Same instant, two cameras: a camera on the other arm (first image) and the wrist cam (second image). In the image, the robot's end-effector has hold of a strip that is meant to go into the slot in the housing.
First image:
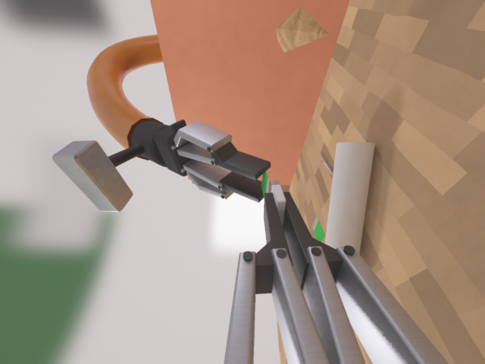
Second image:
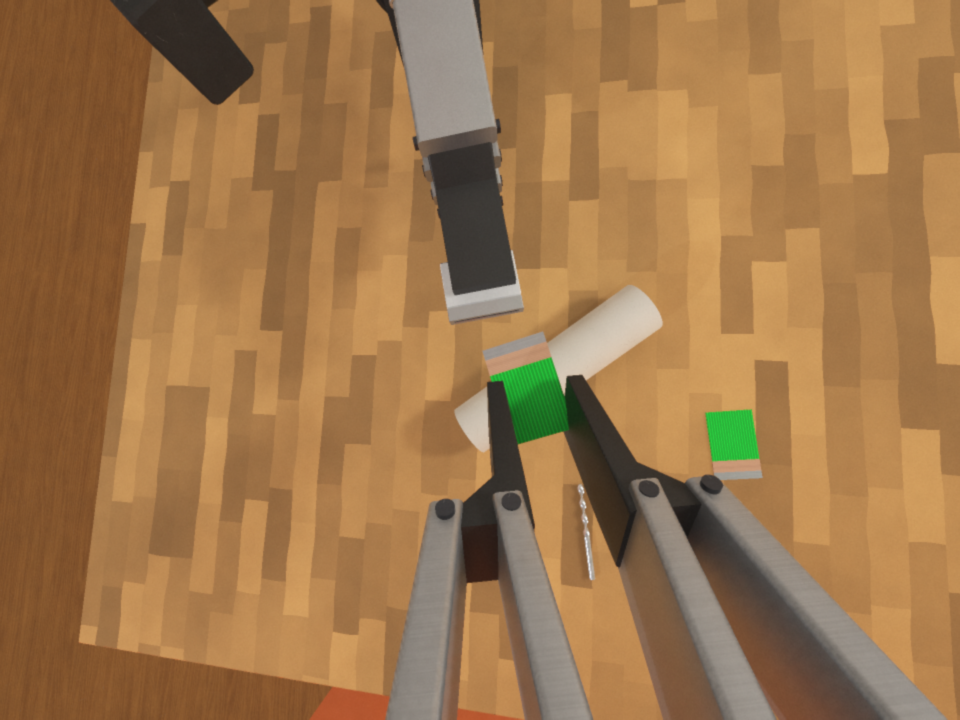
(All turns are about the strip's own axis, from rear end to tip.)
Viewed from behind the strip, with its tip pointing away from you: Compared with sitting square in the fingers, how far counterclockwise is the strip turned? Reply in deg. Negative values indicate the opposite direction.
+12

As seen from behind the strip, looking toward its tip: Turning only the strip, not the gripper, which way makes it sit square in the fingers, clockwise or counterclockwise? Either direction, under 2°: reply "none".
clockwise

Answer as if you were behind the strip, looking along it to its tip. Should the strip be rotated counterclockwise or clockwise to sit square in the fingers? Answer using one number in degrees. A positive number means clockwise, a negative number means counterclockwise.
+12
